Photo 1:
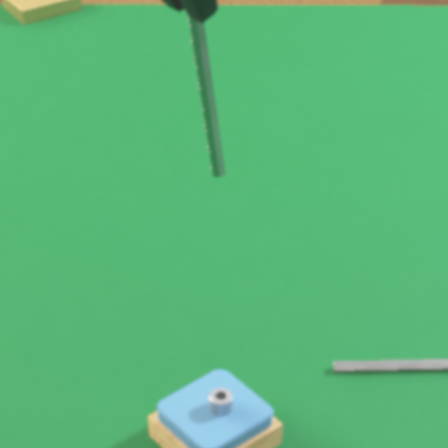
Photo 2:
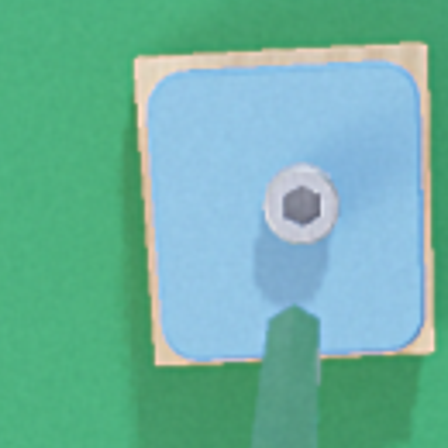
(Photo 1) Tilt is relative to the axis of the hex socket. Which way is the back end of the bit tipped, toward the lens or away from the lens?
Toward the lens

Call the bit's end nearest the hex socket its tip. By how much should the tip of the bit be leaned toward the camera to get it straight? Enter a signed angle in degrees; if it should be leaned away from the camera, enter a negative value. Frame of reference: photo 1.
2°

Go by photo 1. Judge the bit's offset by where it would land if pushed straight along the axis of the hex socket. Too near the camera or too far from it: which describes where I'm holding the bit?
Too far from it.

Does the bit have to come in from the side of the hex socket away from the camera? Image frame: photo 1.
Yes

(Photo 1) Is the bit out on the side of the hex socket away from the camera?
Yes

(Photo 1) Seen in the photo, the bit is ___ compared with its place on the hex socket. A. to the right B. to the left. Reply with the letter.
B

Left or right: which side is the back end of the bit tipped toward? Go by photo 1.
Left

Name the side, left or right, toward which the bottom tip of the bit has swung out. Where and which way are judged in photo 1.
right

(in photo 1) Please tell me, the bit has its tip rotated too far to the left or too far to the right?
Too far to the right.
